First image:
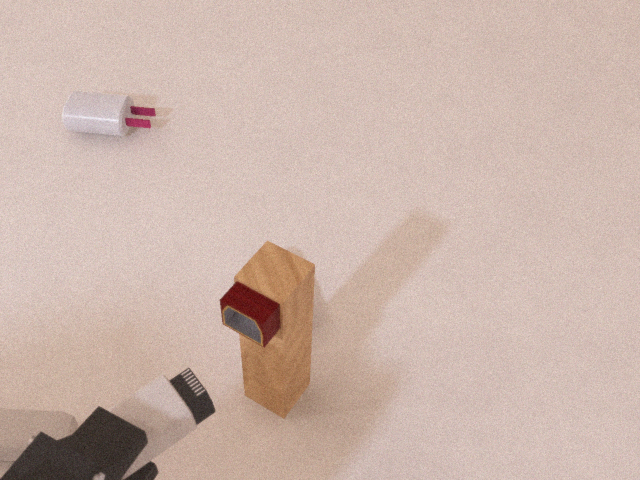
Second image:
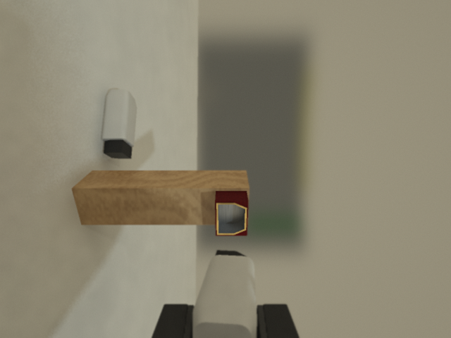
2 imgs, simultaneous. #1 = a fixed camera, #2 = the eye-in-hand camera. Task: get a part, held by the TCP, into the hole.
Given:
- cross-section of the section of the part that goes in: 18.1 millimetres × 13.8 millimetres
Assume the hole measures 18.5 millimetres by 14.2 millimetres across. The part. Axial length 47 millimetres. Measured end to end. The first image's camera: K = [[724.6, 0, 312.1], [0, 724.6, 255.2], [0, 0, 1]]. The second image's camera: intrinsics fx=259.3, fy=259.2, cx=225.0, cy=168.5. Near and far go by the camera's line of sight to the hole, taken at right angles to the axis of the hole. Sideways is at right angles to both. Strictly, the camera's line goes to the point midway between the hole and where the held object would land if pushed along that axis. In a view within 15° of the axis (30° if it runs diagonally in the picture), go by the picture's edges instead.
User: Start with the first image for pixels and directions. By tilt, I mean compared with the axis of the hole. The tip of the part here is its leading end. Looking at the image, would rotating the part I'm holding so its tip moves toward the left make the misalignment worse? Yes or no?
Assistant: No
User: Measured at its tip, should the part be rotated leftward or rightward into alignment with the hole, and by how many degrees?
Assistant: Leftward, 16°
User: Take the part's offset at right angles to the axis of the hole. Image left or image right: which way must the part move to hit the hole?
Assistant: Image left
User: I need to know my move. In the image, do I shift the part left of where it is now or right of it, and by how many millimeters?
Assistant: Left of it, 3.6 mm
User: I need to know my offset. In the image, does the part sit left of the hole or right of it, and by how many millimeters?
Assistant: Right of it, 3.6 mm
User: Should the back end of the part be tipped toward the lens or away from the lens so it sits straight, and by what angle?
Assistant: Toward the lens, 13°
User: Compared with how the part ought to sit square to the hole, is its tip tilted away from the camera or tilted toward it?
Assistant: Toward it
